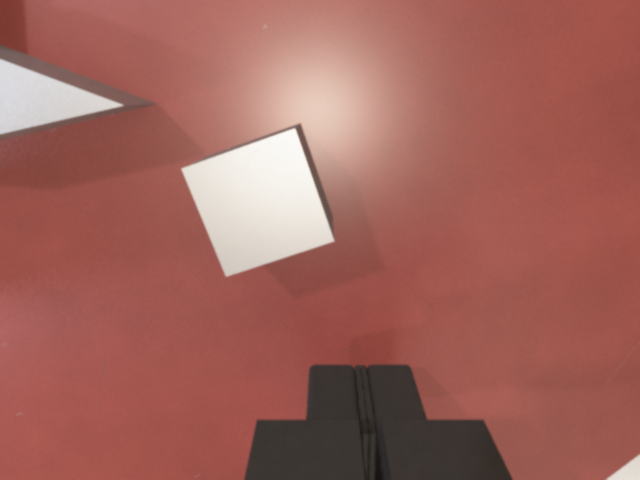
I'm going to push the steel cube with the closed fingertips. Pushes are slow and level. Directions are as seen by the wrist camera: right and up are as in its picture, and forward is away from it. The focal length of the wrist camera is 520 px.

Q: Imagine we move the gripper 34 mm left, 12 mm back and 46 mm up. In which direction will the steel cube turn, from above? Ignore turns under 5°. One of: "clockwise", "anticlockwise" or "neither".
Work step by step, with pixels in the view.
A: The push goes from [359, 396] to [239, 242].
In the view, it goes mostly up.
The center of mass is at [265, 194].
The push's line passes left of the center of mass.
Pushing up, left of the center of mass, turns it clockwise.
Answer: clockwise
